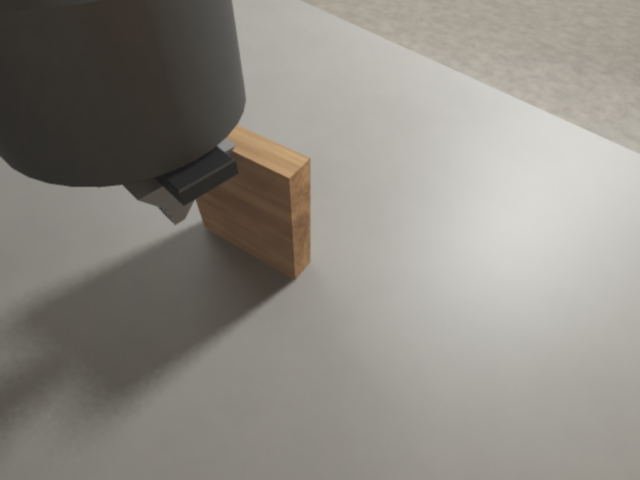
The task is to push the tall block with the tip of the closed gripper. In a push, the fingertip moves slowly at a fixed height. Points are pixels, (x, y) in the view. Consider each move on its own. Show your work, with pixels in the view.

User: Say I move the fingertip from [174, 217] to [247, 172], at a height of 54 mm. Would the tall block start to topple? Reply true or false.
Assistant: Center of mass: [247, 198]
The push is 54 mm up, and the edge of the base is 8 mm past the center of mass.
Tipping takes table friction over about 0.1, and most tables have more.
Answer: true

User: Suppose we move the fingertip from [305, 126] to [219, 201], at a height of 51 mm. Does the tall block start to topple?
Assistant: Center of mass: [247, 198]
The push is 51 mm up, and the edge of the base is 7 mm past the center of mass.
Tipping takes table friction over about 0.1, and most tables have more.
Answer: Yes
